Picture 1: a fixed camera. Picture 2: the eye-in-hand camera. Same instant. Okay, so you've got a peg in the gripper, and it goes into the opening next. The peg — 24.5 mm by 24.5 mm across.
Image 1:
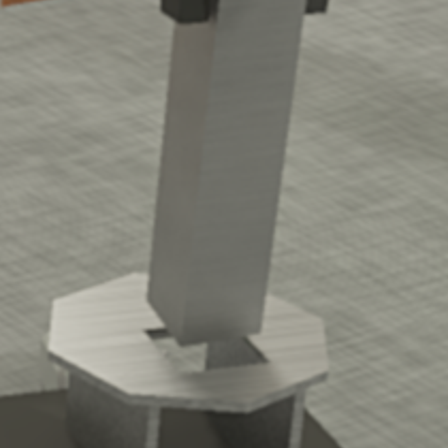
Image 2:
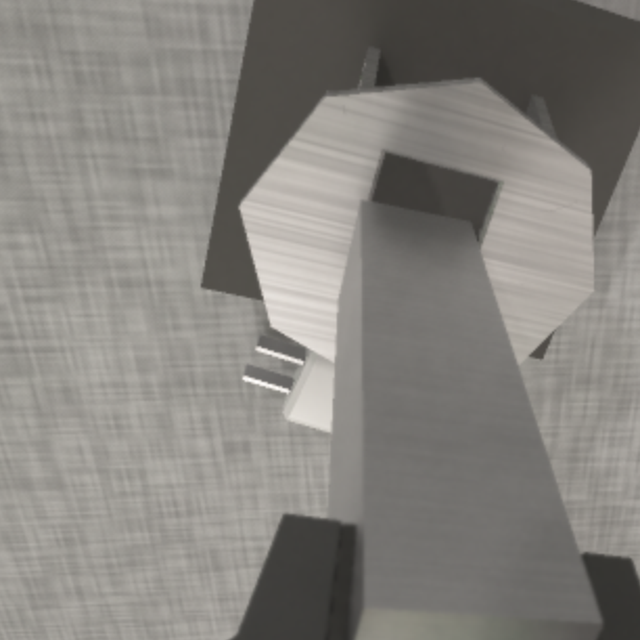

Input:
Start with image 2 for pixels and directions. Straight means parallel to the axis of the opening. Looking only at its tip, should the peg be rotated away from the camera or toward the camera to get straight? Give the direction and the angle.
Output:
Toward the camera, 6.7°
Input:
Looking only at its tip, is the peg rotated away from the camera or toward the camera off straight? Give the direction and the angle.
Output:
Away from the camera, 6.7°
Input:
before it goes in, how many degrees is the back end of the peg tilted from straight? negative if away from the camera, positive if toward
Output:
+6.7°
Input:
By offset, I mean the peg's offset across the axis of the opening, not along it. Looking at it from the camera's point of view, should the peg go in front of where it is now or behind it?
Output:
front
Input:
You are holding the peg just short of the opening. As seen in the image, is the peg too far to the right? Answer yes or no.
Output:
No
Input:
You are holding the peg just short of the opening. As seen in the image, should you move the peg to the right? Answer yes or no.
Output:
Yes
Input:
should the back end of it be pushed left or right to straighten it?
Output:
left
